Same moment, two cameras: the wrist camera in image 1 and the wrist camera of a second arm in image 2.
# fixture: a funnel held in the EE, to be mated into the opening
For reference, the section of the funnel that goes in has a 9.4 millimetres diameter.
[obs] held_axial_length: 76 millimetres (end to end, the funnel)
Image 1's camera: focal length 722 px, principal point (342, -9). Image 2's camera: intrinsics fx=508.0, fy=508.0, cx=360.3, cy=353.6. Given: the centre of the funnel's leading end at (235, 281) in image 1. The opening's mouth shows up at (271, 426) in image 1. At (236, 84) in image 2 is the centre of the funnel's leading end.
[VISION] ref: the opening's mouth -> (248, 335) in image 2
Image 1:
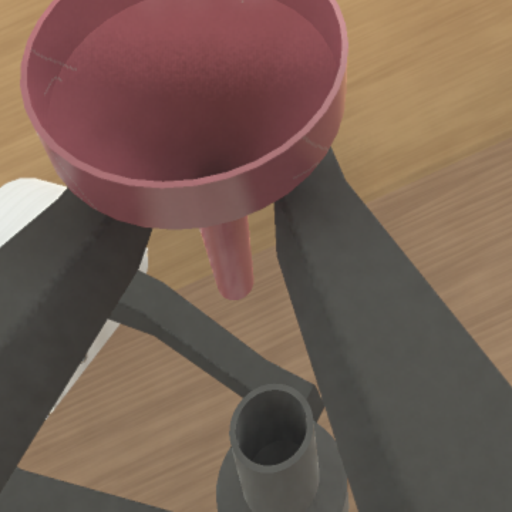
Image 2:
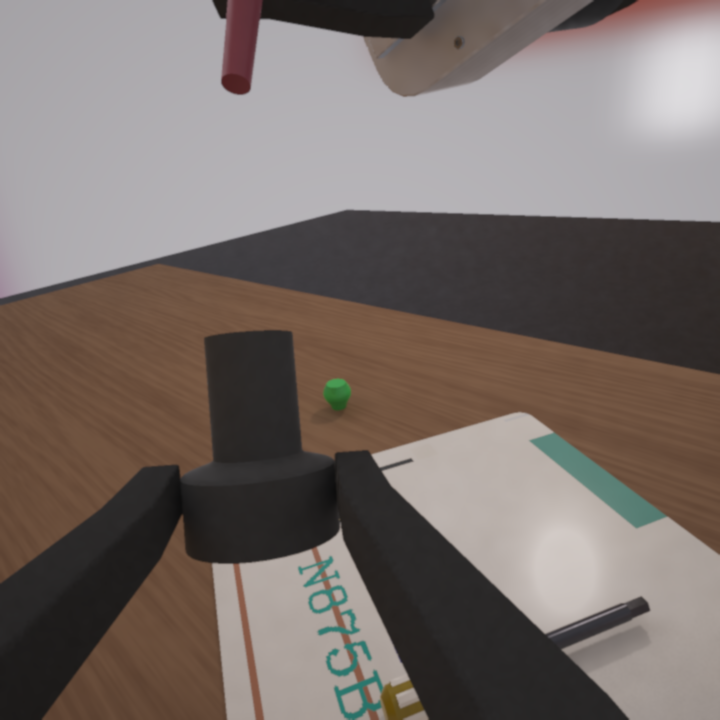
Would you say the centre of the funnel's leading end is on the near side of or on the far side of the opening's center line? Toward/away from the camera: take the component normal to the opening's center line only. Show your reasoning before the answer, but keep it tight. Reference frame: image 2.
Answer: Image 2: tip at (236, 84), opening at (248, 335)
Image 1: tip at (235, 281), opening at (271, 426)
Let g be the gap along the axis, d the offset away from image 2's camera, and s the offset to the right in image 2
s ≈ 1.8 mm
In image 2 it looks 63.9 mm out along the axis: 1.0 g - 0.1 d = 63.9
In image 1 it looks -1.9 mm across the axis (right is positive): 0.8 d - 0.6 s = -1.9
Solving: g = 63.8 mm, d = -1.0 mm
Final answer: near side
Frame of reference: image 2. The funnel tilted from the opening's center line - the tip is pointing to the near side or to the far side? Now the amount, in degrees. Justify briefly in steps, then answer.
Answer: Tip at (236, 84)
20 mm back along its center line: (243, 18)
If it were straight, that would be at (229, 8)
The difference has a component of 6.9 px to the far side
At about 2.77 px/mm, that's 6.9 / 2.77 = 2.5 mm
Its rear end leans asin(2.5 / 20) = 7° that way, so its tip points to the near side
Final answer: near side, 7 degrees
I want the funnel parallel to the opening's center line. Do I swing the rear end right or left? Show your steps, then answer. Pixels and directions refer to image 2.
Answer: Tip at (236, 84)
20 mm back along its center line: (243, 18)
If it were straight, that would be at (229, 8)
The difference has a component of 12.9 px right
At about 3.96 px/mm, that's 12.9 / 3.96 = 3.3 mm
Its rear end leans asin(3.3 / 20) = 9° that way, so its tip points left
Final answer: left
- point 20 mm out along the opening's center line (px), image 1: (264, 386)
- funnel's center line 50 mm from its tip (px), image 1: (209, 151)
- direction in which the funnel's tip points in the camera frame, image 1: [-0.02, 0.70, 0.72]
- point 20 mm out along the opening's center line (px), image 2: (242, 256)
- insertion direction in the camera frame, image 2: [0.09, 0.99, -0.04]
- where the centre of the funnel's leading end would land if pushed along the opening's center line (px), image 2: (256, 334)
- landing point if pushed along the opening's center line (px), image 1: (264, 431)
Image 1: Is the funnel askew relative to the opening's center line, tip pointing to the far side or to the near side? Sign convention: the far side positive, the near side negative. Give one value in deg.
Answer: +12
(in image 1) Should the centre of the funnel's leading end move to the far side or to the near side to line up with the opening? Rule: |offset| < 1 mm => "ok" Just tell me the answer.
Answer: ok
